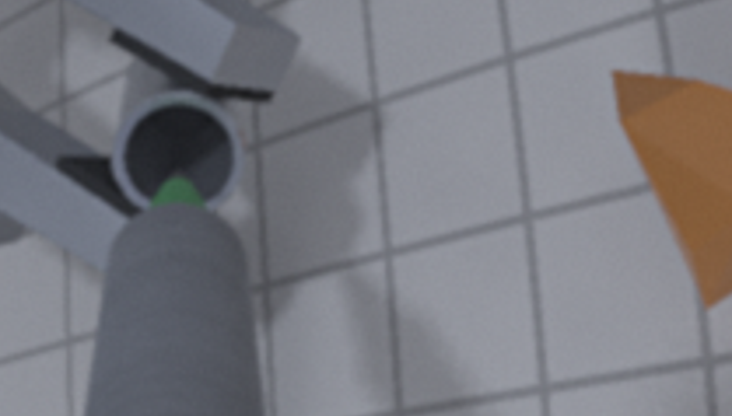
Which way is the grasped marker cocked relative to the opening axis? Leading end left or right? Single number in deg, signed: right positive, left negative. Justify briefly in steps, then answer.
Leading end at (178, 175)
50 mm back along its center line: (176, 310)
If it were straight, that would be at (176, 310)
The difference has a component of 0.0 px right
At about 9.58 px/mm, that's 0.0 / 9.58 = 0.0 mm
Its back end leans asin(0.0 / 50) = 0° that way
So: 0
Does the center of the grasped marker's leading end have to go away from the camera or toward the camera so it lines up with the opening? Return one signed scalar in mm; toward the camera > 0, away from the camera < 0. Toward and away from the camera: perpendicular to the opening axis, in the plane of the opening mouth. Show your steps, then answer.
Leading end at (178, 175), opening at (179, 157)
Gap along the axis ≈ 12.4 mm
Pushed straight in, it lands at (178, 152)
Its miss has a component of 5.1 px toward the camera
Scale that way ≈ 6.46 px/mm
Offset = 5.1 / 6.46 = 0.8 mm
So: -0.8
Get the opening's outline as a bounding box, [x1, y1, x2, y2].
[123, 103, 235, 209]
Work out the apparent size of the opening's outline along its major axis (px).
112 px
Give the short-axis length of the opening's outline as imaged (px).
106 px
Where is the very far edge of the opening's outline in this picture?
(178, 209)
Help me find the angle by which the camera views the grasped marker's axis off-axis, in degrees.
16°
